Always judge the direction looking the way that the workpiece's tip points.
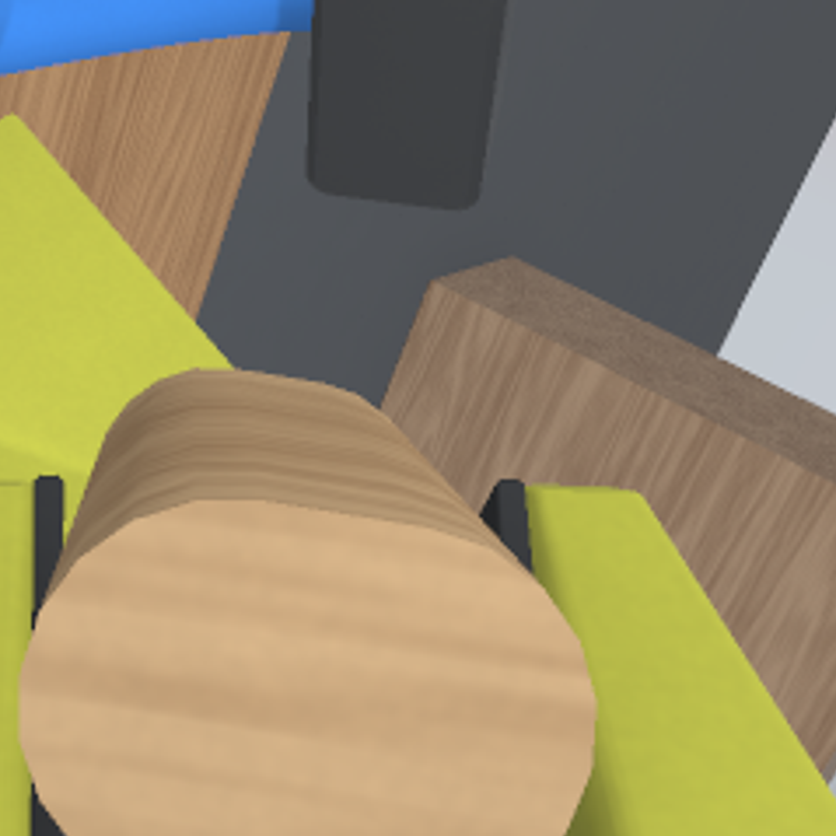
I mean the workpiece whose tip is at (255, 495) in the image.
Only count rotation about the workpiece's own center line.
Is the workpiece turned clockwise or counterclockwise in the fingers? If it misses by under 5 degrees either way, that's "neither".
Clockwise
